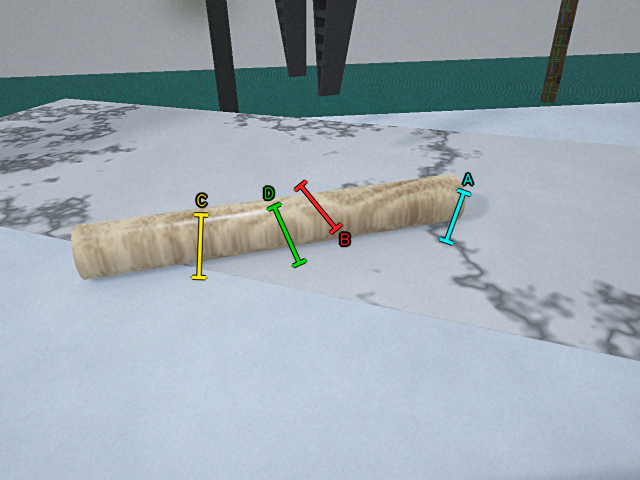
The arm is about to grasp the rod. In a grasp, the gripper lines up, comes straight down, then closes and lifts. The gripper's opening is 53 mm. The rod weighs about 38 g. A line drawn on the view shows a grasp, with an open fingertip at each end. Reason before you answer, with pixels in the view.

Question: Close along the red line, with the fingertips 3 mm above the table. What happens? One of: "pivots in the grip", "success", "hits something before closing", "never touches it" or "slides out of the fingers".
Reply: Open fingertips: [300, 185] and [335, 228]
Way in: a finger hits the rod at [324, 194].
Answer: hits something before closing
